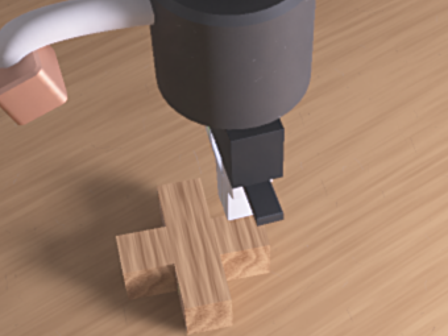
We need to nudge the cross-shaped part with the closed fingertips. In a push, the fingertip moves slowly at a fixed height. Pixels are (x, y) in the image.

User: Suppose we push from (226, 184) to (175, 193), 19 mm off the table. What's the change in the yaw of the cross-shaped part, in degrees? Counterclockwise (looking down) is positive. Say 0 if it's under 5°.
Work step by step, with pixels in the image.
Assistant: In the image, it goes mostly left.
The center of mass is at (194, 254). Projected to the push's height, it's at (193, 250).
The push's line passes above the center of mass.
Pushing left, above the center of mass, turns it counterclockwise.
Answer: 21
